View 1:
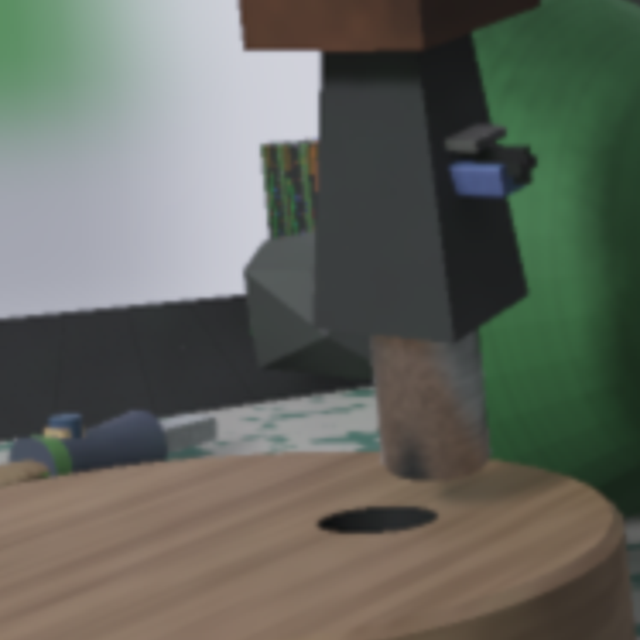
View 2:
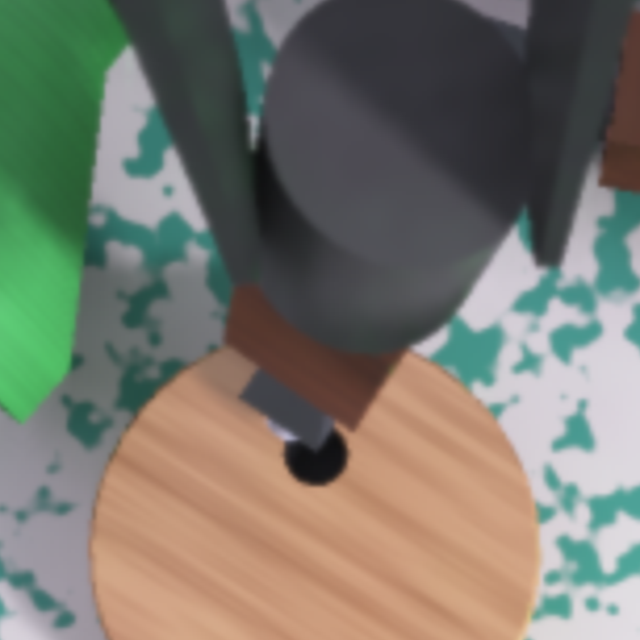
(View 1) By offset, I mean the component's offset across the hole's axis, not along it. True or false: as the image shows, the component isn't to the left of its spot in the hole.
True
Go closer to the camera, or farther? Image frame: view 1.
Closer.
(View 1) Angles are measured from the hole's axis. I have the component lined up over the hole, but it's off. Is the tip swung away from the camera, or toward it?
Away from the camera.
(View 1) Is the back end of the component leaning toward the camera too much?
Yes
